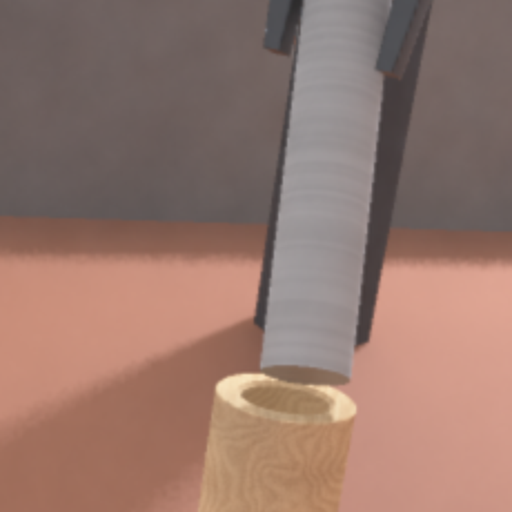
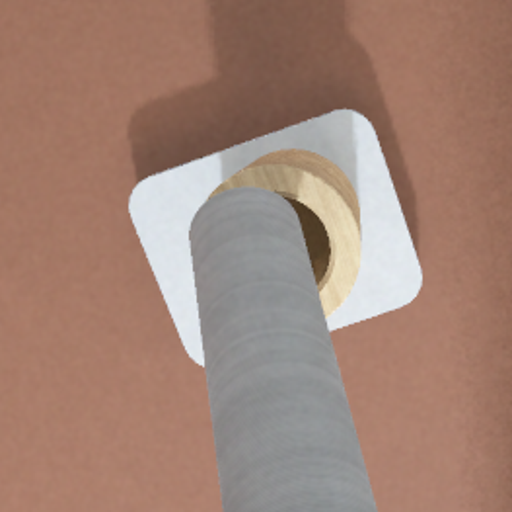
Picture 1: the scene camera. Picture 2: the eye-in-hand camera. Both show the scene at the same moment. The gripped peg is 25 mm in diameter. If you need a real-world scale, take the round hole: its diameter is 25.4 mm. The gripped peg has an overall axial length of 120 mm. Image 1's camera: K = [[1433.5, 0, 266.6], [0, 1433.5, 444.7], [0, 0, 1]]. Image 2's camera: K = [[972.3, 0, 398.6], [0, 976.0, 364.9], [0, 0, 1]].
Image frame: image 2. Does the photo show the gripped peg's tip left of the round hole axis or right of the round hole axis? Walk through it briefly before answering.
Tip at (245, 234), round hole at (276, 251)
Gap along the axis ≈ 9.1 mm
Pushed straight in, it lands at (249, 229)
Its miss has a component of 26.0 px left
Scale that way ≈ 4.27 px/mm
Offset = 26.0 / 4.27 = 6.1 mm
Answer: left
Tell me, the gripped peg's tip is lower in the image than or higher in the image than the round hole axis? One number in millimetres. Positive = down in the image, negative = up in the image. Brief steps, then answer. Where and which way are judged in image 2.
Tip at (245, 234), round hole at (276, 251)
Gap along the axis ≈ 9.1 mm
Pushed straight in, it lands at (249, 229)
Its miss has a component of 22.1 px up in the image
Scale that way ≈ 4.26 px/mm
Offset = 22.1 / 4.26 = 5.2 mm
Answer: -5.2
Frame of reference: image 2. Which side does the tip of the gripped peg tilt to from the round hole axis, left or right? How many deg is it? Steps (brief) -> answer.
Tip at (245, 234)
50 mm back along its center line: (275, 386)
If it were straight, that would be at (214, 274)
The difference has a component of 52.0 px right
At about 5.52 px/mm, that's 52.0 / 5.52 = 9.4 mm
Its rear end leans asin(9.4 / 50) = 11° that way, so its tip points left
Answer: left, 11°
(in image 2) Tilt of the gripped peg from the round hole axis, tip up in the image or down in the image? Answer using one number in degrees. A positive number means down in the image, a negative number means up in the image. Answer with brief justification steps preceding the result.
Tip at (245, 234)
50 mm back along its center line: (275, 386)
If it were straight, that would be at (214, 274)
The difference has a component of 121.1 px down in the image
At about 5.36 px/mm, that's 121.1 / 5.36 = 22.6 mm
Its rear end leans asin(22.6 / 50) = 27° that way, so its tip points up in the image
Answer: -27
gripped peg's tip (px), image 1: (305, 375)
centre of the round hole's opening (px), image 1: (286, 396)
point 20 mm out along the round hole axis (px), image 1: (297, 328)
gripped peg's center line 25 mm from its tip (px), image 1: (315, 287)
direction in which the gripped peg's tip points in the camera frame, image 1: [-0.12, 0.98, -0.15]
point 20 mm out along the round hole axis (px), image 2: (269, 265)
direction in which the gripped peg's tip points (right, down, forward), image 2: [-0.22, -0.67, 0.71]
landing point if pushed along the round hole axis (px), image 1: (300, 407)
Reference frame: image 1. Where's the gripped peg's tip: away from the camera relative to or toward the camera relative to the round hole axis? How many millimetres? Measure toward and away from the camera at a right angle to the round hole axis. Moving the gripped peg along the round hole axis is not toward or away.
toward, 6.8 mm
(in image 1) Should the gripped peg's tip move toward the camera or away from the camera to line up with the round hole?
away
